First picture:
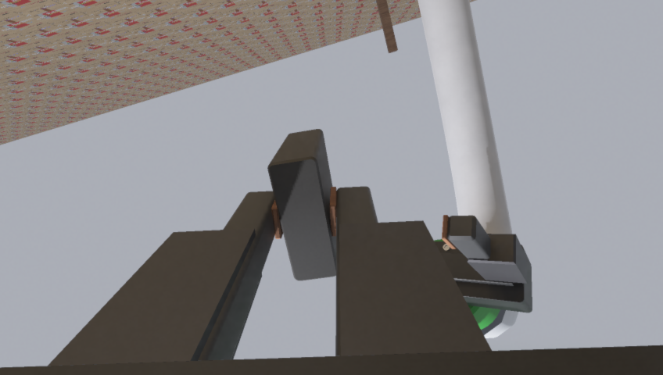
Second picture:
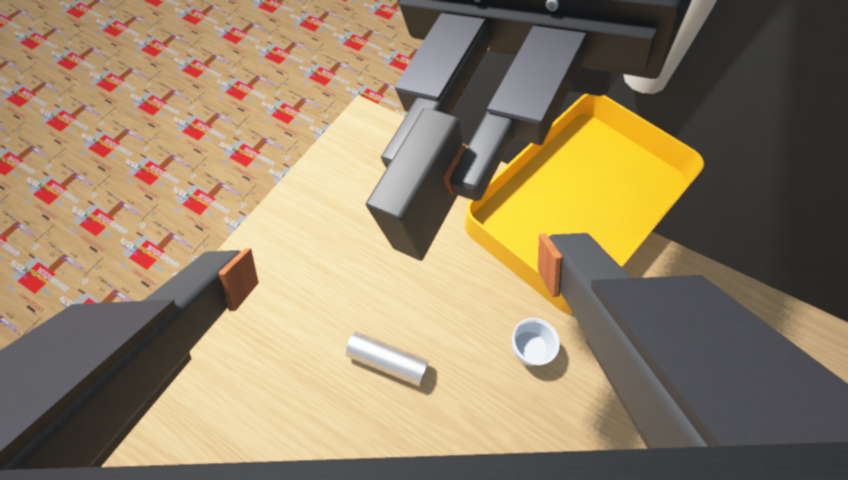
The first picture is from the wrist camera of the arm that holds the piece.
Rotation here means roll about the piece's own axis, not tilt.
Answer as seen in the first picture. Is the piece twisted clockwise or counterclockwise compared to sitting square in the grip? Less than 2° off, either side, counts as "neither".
counterclockwise
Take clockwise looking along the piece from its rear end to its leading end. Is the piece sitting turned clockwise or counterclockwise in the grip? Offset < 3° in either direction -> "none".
counterclockwise
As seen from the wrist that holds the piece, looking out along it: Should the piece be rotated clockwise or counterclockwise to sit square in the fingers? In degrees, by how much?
clockwise, 6°
